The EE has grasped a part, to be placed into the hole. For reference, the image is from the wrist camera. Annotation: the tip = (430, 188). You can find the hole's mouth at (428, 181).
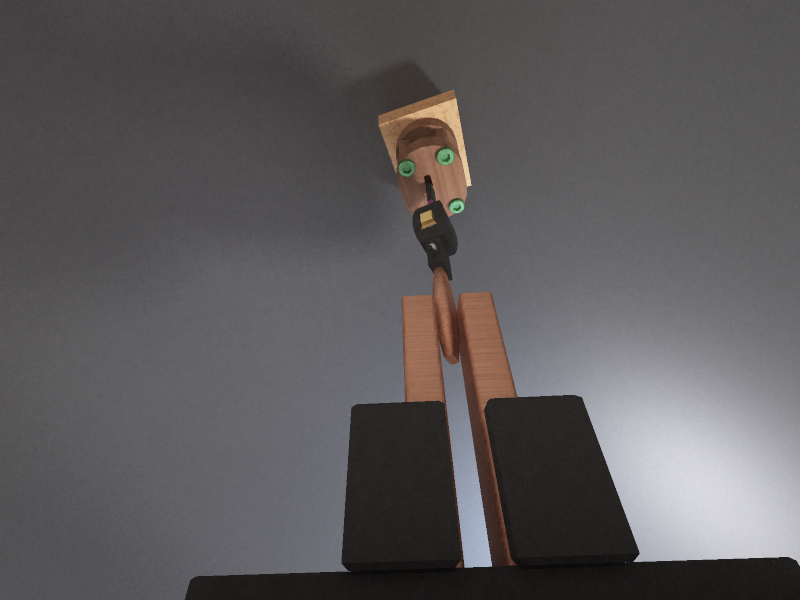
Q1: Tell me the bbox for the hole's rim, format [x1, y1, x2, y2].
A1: [423, 175, 432, 187]

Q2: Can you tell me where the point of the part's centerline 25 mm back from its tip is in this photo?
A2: (435, 233)

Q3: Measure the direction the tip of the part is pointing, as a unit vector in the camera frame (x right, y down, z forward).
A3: [-0.03, -0.81, 0.58]

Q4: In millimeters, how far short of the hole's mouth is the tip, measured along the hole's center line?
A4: 0.8 mm

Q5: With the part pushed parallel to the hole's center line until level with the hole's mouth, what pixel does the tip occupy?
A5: (429, 187)

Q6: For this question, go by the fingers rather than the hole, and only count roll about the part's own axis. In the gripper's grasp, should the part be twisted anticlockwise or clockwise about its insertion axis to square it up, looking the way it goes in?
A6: Clockwise

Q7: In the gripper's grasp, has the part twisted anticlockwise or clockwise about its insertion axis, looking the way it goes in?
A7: Anticlockwise

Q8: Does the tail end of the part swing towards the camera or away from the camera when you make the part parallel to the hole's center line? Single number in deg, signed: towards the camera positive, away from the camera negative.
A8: 3

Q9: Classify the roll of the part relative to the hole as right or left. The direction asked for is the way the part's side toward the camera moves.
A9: left

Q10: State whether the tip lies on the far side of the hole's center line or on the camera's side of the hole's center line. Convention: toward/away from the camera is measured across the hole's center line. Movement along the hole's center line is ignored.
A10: far side

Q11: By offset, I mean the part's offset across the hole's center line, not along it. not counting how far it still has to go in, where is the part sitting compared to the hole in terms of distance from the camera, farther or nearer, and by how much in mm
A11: farther, 2.6 mm

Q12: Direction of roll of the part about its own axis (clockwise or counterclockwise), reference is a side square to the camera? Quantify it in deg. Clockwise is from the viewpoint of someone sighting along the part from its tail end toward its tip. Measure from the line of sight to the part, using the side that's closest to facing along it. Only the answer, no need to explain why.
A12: 16° counterclockwise

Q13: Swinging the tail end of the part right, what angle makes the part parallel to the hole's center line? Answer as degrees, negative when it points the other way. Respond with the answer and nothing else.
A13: 0

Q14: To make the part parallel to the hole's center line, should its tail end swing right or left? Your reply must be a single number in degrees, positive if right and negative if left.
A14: 0

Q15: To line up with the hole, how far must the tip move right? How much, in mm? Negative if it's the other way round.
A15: -0.4
